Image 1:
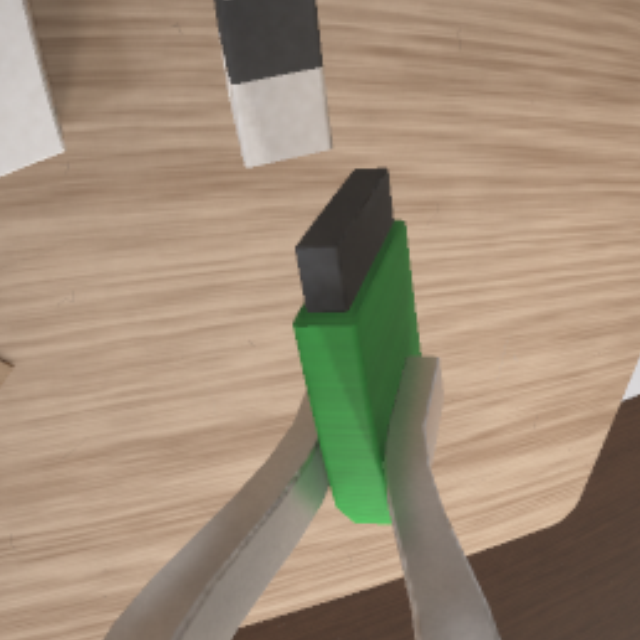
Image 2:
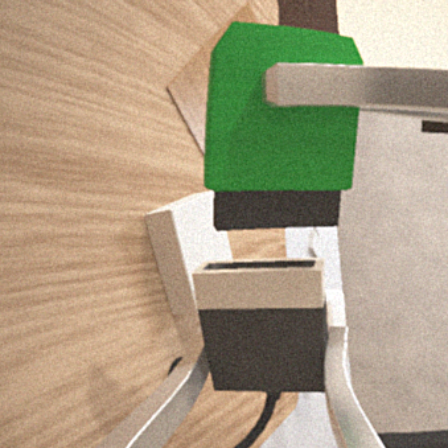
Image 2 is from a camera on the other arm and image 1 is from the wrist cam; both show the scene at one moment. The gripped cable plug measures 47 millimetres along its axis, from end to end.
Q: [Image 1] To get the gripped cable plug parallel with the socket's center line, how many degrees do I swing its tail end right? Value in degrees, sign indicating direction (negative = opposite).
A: 1
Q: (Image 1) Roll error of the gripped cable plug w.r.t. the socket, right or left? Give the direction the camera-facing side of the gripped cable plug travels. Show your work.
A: Across its tip, its midline runs from [326, 202] to [366, 201]
Matched to the socket, that would run from [326, 206] to [366, 197]
So it's rolled about 26° left
Final answer: Left
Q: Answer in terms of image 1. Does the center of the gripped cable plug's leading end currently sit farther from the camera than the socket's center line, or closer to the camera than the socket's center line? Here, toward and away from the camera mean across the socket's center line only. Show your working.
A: Image 1: tip at [346, 202], socket at [273, 115]
Image 2: tip at [276, 226], socket at [258, 264]
Let g be the gap along the axis, d the offset away from image 1's camera, and s the offset to the right in image 1
s ≈ 8.3 mm
In image 1 it looks 13.6 mm out along the axis: 0.95 g - 0.3 d + 0.01 s = 13.6
In image 2 it looks 5.3 mm across the axis (right is positive): -0.99 d - 0.15 s = 5.3
Solving: g = 12.1 mm, d = -6.6 mm
Final answer: Closer
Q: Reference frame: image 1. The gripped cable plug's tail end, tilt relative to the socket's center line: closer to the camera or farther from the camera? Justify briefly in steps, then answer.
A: Tip at [346, 202]
30 mm back along its center line: [374, 382]
If it were straight, that would be at [373, 371]
The difference has a component of 11.5 px closer to the camera
At about 3.9 px/mm, that's 11.5 / 3.9 = 2.9 mm
Its tail end leans asin(2.9 / 30) = 6° that way, so its tip points farther from the camera
Final answer: Closer
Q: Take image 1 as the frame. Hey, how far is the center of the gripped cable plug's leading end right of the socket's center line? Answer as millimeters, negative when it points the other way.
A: 8.3
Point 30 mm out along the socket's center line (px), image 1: [305, 296]
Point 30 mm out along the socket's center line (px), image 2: [250, 152]
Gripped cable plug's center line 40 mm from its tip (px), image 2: [288, 58]
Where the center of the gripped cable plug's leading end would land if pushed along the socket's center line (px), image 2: [280, 273]
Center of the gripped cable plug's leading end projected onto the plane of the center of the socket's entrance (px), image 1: [335, 120]
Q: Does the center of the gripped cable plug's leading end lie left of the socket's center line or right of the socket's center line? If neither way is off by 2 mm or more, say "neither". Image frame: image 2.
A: Right
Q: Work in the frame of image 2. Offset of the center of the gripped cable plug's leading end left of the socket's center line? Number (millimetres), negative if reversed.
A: -5.5
